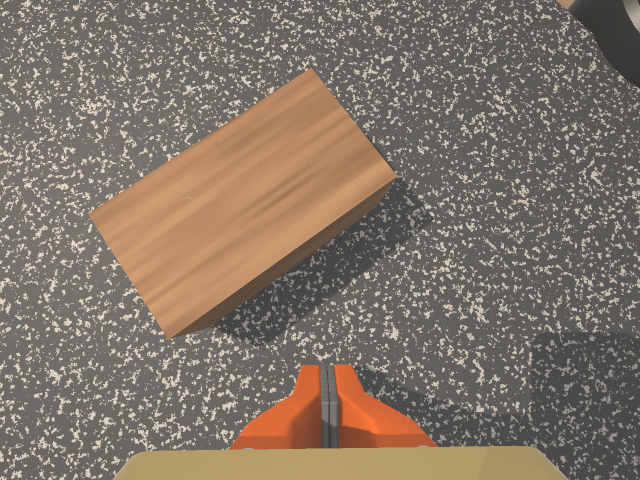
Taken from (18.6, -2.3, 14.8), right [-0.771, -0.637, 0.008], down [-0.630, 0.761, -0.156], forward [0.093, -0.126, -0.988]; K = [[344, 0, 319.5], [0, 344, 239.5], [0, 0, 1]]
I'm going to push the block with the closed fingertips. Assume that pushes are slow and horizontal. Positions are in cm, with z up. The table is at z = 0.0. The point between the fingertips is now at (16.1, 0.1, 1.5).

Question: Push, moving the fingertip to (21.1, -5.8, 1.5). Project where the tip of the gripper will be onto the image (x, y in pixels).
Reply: (323, 188)

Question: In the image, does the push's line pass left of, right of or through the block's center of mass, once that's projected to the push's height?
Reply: Right of it

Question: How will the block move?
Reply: It slides, and turns counterclockwise by about 30° (seen from above).
